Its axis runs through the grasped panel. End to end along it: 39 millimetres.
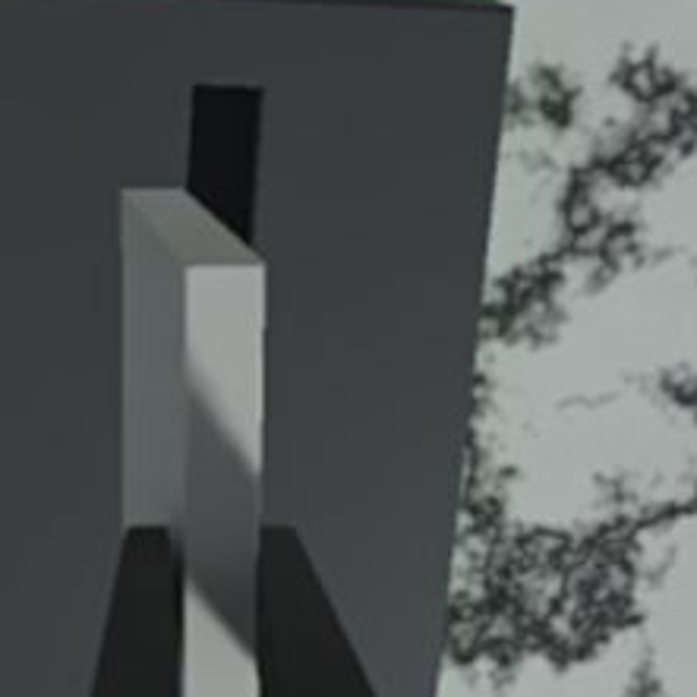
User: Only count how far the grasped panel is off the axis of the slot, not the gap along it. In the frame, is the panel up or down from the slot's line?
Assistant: It's down from the line in the frame.
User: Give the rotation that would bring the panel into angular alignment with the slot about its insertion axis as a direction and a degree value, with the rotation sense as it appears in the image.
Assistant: clockwise 2.7 deg
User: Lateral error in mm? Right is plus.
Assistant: -6.8 mm
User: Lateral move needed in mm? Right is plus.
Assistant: 6.8 mm
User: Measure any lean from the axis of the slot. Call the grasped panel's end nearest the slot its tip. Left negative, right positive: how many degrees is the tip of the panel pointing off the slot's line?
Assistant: -6.1°
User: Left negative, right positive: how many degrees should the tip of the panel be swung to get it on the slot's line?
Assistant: 6.1°
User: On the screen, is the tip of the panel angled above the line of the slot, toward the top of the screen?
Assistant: No
